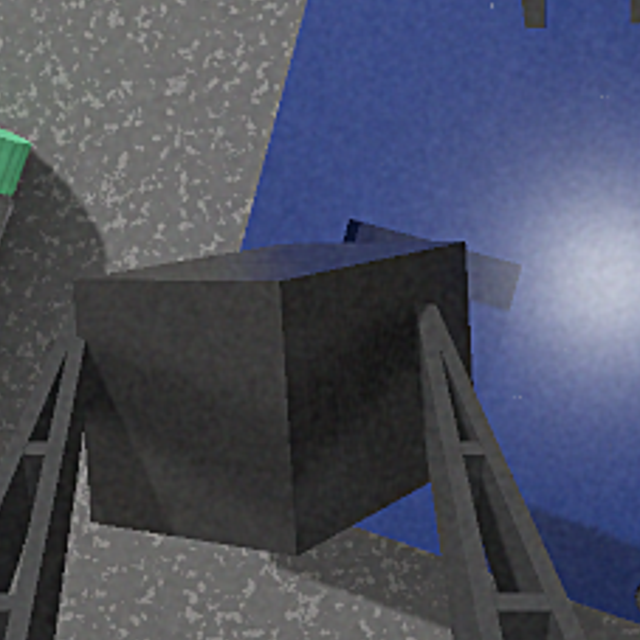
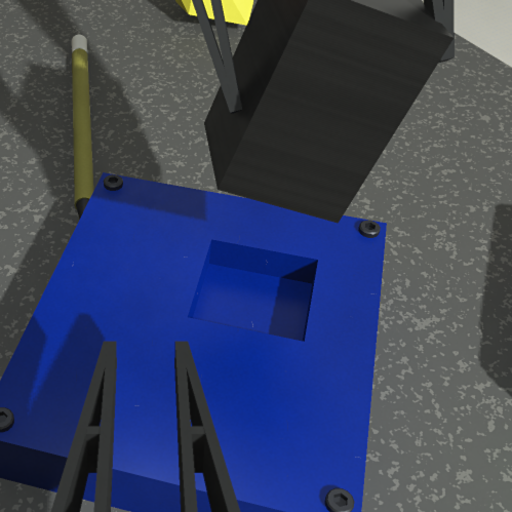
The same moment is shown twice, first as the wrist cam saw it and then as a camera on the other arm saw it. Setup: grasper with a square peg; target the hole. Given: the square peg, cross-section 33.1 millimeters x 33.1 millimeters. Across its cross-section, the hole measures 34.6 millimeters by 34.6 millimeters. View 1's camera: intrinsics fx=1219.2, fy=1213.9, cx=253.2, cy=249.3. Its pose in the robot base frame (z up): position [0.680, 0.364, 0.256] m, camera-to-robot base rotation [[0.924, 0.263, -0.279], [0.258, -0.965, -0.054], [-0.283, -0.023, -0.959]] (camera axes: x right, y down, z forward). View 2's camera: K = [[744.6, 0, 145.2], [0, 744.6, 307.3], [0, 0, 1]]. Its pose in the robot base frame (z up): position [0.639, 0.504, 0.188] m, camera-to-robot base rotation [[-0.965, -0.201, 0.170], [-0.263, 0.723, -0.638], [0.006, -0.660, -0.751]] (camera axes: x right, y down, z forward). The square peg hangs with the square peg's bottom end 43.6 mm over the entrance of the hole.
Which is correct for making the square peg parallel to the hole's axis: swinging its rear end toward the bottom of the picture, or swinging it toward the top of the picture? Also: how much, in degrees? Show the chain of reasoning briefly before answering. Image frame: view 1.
Tip at x=375, y=345
50 mm back along its center line: x=178, y=410
If it were straight, that would be at x=297, y=367
The difference has a component of 48.1 px toward the bottom of the picture
At about 8.15 px/mm, that's 48.1 / 8.15 = 5.9 mm
Its rear end leans asin(5.9 / 50) = 7° that way, so its tip points toward the top of the picture
Final answer: 7° up
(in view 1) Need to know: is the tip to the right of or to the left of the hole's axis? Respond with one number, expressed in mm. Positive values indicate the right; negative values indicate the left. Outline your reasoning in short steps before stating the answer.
Tip at x=375, y=345, hole at x=410, y=327
Gap along the axis ≈ 43.6 mm
Pushed straight in, it lands at x=417, y=333
Its miss has a component of 7.6 px to the right
Scale that way ≈ 5.15 px/mm
Offset = 7.6 / 5.15 = 1.5 mm
Final answer: 1.5
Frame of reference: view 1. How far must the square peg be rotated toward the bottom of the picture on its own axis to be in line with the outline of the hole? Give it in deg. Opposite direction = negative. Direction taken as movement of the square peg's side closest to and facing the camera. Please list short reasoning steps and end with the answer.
Across its tip, its midline runs from x=369, y=242 to x=381, y=447
Matched to the hole, that would run from x=396, y=246 to x=355, y=441
So it's rolled about 16° toward the top of the picture
Final answer: 16
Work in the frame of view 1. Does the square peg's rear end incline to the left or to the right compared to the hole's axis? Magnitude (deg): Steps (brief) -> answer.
Tip at x=375, y=345
50 mm back along its center line: x=178, y=410
If it were straight, that would be at x=297, y=367
The difference has a component of 125.7 px to the left
At about 7.8 px/mm, that's 125.7 / 7.8 = 16.1 mm
Its rear end leans asin(16.1 / 50) = 19° that way, so its tip points to the right
Final answer: 19° left
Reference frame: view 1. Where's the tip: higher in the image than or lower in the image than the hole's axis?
lower
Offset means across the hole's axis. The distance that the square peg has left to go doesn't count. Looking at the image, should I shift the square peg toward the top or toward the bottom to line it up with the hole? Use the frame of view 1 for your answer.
Shift it toward the top of the image.
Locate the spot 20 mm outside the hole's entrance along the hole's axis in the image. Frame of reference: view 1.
x=392, y=331
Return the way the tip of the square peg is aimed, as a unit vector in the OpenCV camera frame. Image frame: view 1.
[0.57, -0.10, 0.81]
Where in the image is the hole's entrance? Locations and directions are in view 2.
x=255, y=287
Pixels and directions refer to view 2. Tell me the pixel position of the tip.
x=268, y=171
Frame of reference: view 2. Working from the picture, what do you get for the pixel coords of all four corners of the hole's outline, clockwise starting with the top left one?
x=211, y=239, x=318, y=259, x=304, y=341, x=187, y=317
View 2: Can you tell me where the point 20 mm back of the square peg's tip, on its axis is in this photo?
x=303, y=104
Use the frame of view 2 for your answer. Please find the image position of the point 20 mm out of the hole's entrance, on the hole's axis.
x=263, y=239
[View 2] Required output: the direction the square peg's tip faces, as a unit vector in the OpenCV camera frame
[-0.33, 0.71, 0.62]
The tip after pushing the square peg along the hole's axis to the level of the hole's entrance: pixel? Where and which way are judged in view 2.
x=249, y=284
